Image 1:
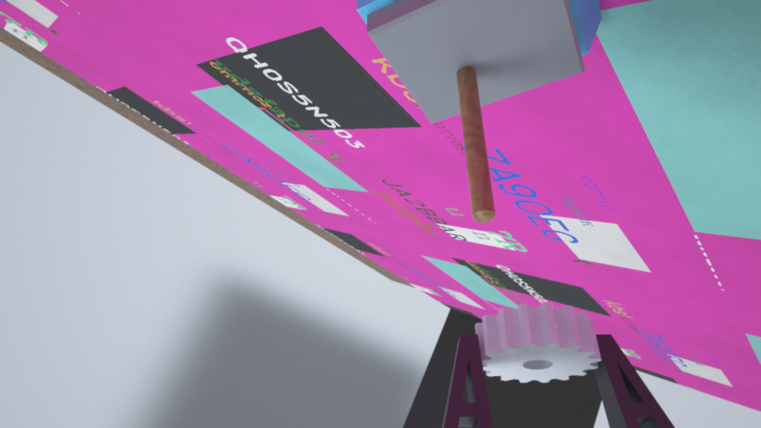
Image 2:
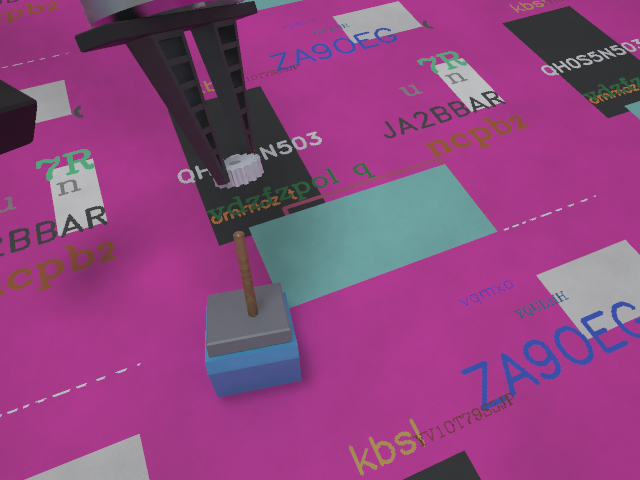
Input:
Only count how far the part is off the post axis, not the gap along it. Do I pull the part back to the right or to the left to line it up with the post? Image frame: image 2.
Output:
left

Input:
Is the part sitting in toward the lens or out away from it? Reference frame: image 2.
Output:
out

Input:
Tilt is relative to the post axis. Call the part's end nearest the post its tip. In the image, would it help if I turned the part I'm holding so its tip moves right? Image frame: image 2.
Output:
No
